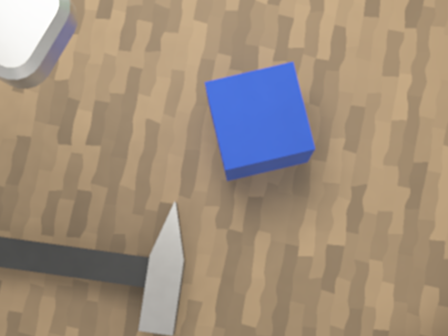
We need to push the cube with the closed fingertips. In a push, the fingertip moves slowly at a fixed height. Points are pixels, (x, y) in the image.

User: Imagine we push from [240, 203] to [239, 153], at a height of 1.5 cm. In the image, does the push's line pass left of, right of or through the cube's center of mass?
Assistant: Left of it

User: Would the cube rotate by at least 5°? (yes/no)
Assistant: yes
